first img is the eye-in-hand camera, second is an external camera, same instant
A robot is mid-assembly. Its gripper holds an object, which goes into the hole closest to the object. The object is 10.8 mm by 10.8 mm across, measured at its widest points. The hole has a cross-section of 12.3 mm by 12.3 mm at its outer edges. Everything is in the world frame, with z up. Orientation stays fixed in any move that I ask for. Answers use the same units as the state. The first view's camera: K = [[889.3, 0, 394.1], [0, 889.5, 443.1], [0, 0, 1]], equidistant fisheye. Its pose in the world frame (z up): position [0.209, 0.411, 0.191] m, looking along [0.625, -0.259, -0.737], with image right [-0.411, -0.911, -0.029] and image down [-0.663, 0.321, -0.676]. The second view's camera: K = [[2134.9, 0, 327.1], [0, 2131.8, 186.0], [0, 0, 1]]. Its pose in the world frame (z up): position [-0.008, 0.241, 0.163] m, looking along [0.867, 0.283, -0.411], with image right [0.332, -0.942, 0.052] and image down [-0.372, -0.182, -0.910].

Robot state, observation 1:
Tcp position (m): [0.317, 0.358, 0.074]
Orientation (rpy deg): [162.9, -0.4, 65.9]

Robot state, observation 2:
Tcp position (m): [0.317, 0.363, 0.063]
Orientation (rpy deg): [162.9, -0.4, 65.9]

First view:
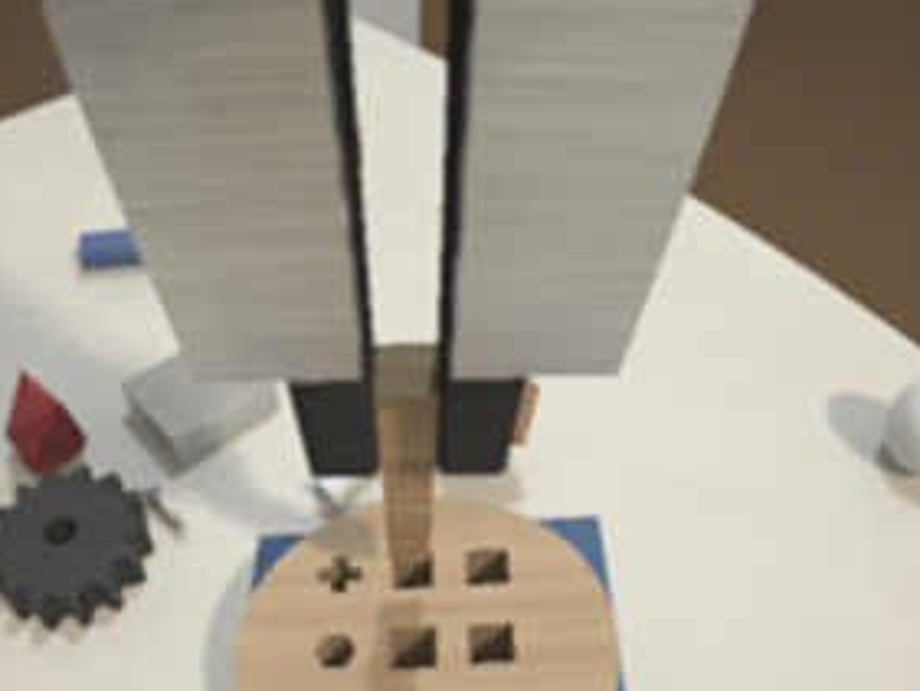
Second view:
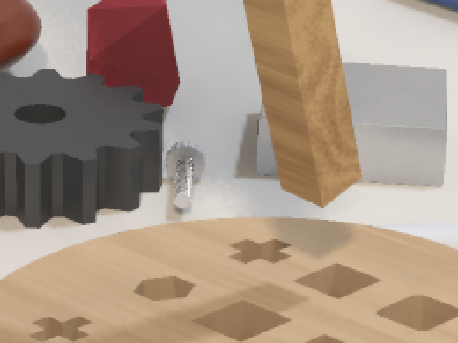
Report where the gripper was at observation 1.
[0.317, 0.358, 0.074]

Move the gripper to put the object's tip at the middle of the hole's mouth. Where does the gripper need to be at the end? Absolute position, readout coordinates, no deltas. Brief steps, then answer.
Now at [0.317, 0.363, 0.063]
Move by [0.004, -0.003, -0.022]
x: 0.317 + 0.004 = 0.321
y: 0.363 - 0.003 = 0.360
z: 0.063 - 0.022 = 0.041
So: [0.321, 0.360, 0.041]

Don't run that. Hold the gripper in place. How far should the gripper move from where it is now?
[0.000, 0.000, 0.000]
